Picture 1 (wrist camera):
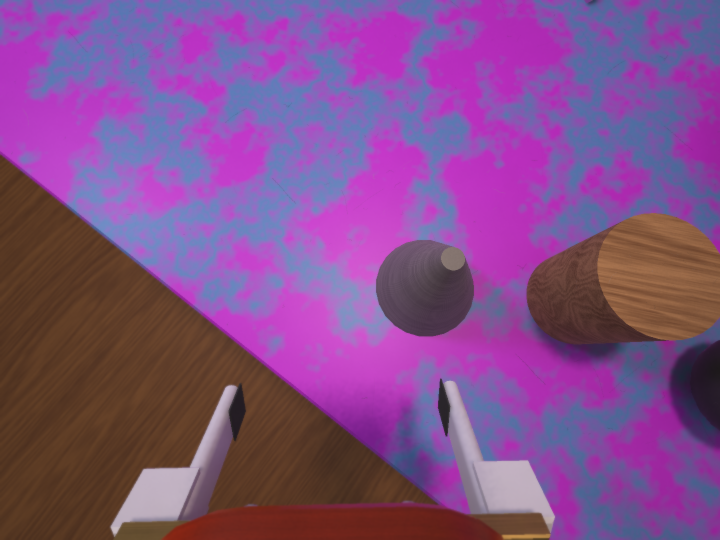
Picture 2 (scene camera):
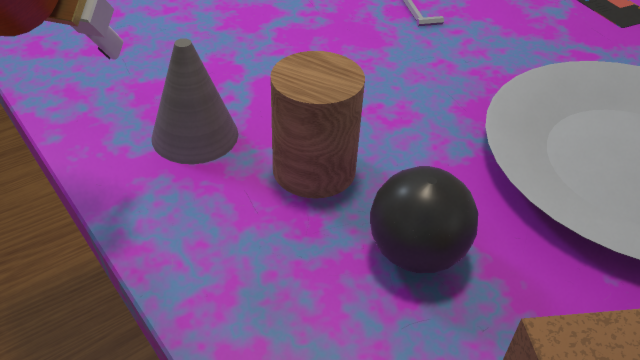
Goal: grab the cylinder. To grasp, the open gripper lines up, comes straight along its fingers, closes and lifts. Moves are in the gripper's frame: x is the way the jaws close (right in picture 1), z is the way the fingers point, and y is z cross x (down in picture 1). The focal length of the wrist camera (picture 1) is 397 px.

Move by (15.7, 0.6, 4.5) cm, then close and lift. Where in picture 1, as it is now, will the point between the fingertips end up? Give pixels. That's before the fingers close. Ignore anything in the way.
(663, 336)

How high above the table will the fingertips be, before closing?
6.7 cm

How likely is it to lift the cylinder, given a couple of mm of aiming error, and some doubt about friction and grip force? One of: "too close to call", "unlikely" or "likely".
unlikely
